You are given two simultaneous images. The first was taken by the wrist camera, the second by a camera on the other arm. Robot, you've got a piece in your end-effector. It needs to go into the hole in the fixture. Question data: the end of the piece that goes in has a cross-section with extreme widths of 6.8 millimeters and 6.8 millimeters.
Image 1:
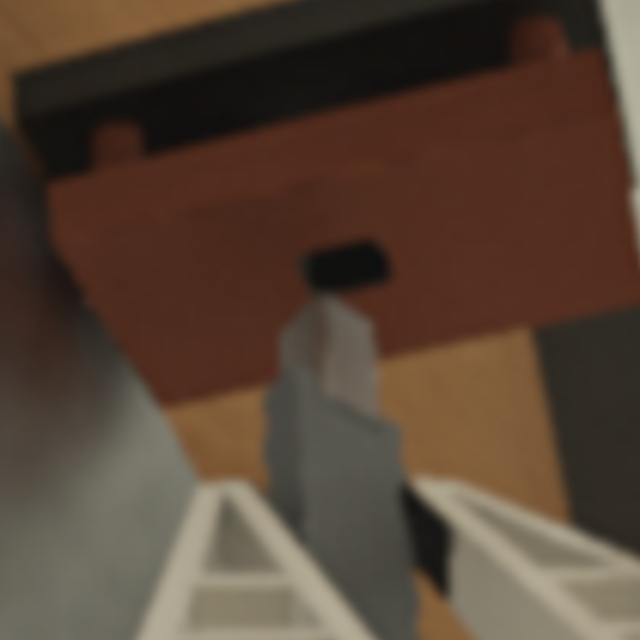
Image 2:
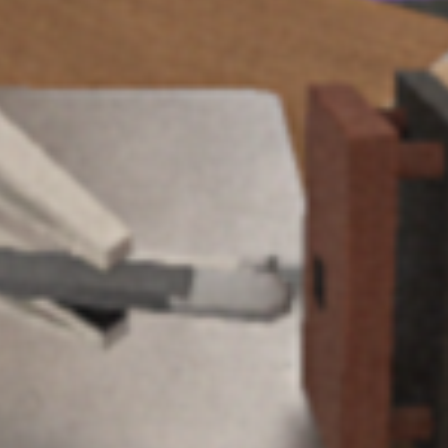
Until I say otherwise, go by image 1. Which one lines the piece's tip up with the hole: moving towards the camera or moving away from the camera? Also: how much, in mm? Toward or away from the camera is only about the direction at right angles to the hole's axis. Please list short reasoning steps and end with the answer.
Image 1: leading end at (324, 315), hole at (346, 268)
Image 2: leading end at (289, 300), hole at (319, 282)
Let g be the gap along the axis, d the offset away from image 1's camera, and s the offset to the right in image 1
s ≈ -2.7 mm
In image 1 it looks 4.0 mm out along the axis: 0.83 g + 0.55 d = 4.0
In image 2 it looks 4.7 mm out along the axis: 0.98 g - 0.16 d - 0.09 s = 4.7
Solving: g = 4.6 mm, d = 0.3 mm
=> towards, 0.3 mm
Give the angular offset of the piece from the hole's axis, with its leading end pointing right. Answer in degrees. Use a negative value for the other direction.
2
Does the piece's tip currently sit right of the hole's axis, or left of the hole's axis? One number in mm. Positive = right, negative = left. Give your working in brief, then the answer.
Leading end at (324, 315), hole at (346, 268)
Gap along the axis ≈ 4.6 mm
Pushed straight in, it lands at (318, 275)
Its miss has a component of 28.1 px left
Scale that way ≈ 10.46 px/mm
Offset = 28.1 / 10.46 = 2.7 mm
=> -2.7
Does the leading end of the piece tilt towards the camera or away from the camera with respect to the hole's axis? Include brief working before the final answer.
If it were straight, the piece would be seen about 58° from end-on
It's seen about 36° from end-on
Its tail end leans 58 - 36 = 22° towards the camera, so its leading end points away from the camera
=> away
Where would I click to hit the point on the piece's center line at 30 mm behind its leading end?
(339, 528)
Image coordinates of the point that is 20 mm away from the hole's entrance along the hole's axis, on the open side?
(374, 452)
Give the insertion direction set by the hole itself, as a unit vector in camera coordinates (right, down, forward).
[-0.01, -0.88, 0.48]
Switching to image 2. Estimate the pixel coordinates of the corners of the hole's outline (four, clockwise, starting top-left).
(315, 250), (324, 267), (323, 315), (314, 297)
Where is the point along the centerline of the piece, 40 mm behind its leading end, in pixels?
(38, 276)
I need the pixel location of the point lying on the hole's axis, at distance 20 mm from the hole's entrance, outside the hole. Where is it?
(189, 289)
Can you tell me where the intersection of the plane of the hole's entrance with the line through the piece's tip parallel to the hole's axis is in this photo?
(318, 298)
